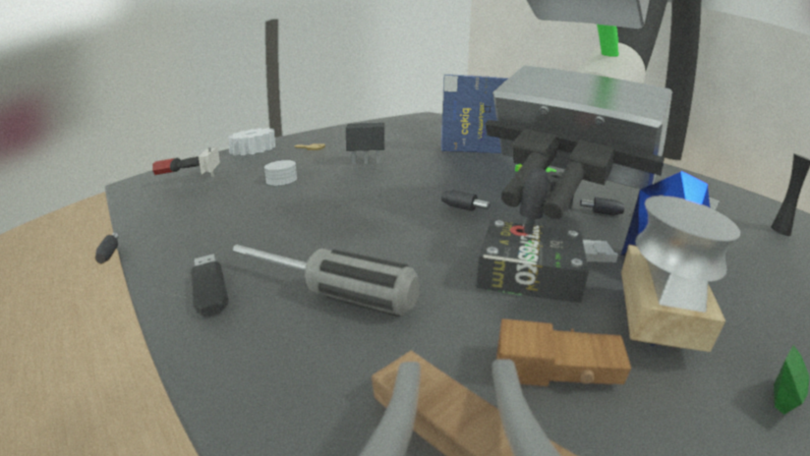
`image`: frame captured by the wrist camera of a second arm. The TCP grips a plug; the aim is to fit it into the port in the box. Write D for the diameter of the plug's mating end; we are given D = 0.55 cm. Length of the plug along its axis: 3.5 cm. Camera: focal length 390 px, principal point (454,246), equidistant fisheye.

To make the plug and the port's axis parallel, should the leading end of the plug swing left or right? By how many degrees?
3° right

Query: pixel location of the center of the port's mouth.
(521,230)

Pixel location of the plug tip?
(527,233)

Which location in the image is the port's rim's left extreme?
(515,230)

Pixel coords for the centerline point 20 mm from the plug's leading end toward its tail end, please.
(534,197)

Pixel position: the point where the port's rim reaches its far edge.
(521,228)

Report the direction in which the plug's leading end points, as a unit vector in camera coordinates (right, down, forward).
[-0.09, 0.87, 0.48]

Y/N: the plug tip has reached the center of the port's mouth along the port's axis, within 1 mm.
Yes

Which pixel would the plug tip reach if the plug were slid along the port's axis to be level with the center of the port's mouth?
(527,233)
